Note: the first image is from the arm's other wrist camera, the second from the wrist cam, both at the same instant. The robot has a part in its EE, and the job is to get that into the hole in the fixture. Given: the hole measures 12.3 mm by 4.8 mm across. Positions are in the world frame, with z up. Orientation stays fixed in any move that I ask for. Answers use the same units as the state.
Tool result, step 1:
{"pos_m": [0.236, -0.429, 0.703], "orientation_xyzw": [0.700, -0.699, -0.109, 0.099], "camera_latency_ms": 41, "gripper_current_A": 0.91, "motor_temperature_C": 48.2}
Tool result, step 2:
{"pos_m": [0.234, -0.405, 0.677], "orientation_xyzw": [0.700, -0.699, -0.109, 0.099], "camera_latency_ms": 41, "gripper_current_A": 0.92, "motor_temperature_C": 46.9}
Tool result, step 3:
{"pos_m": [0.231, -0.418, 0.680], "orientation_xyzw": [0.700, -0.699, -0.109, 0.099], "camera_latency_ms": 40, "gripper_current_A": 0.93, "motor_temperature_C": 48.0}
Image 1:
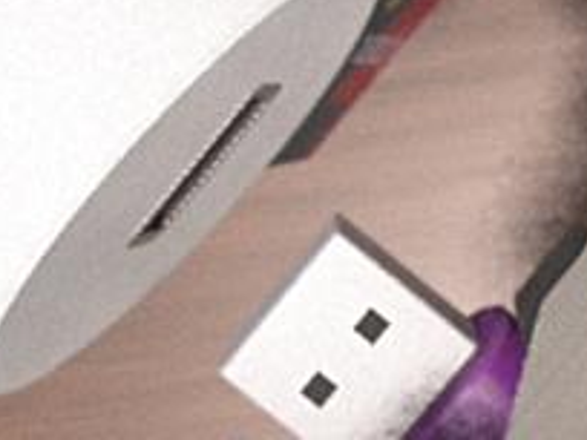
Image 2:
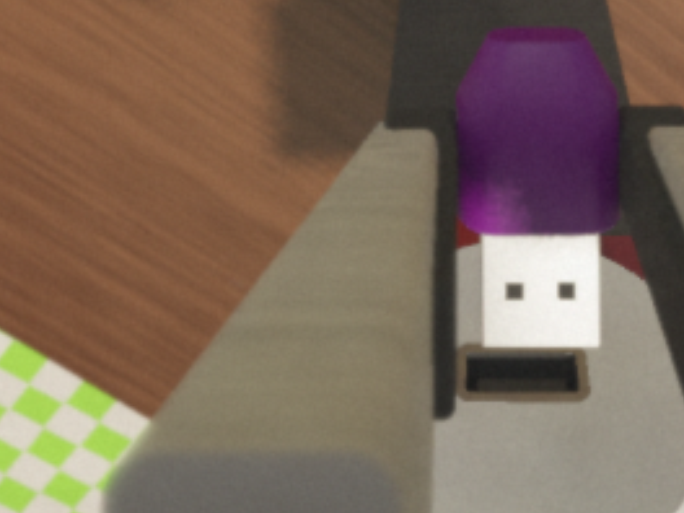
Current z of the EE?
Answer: 0.680 m

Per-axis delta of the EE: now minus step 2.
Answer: [-0.003, -0.013, 0.003]
